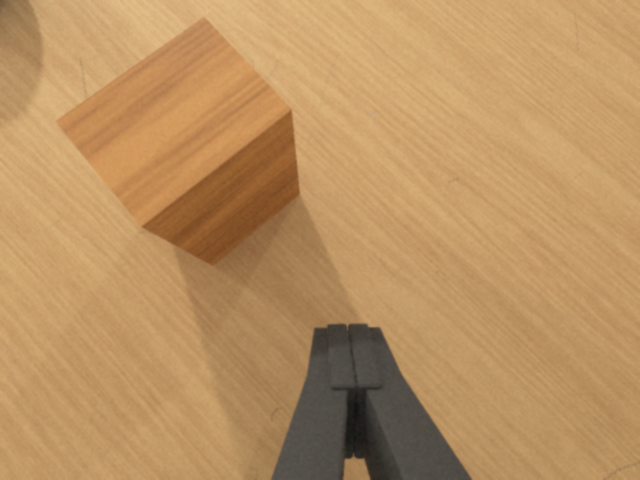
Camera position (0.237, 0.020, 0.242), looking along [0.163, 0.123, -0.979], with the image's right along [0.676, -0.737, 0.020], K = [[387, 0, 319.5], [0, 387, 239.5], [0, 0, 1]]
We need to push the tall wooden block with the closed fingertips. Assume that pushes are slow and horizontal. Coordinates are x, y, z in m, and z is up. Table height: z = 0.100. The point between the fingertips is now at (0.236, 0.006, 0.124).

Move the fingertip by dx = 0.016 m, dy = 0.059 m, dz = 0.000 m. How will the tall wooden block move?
It slides, and turns counterclockwise by about 10° (seen from above).

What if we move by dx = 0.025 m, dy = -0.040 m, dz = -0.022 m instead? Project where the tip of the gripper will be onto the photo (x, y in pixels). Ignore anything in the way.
(472, 375)

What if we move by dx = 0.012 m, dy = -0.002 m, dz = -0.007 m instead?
(374, 329)

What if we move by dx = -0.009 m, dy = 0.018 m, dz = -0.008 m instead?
(282, 335)

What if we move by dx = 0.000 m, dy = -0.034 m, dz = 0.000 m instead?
(436, 441)
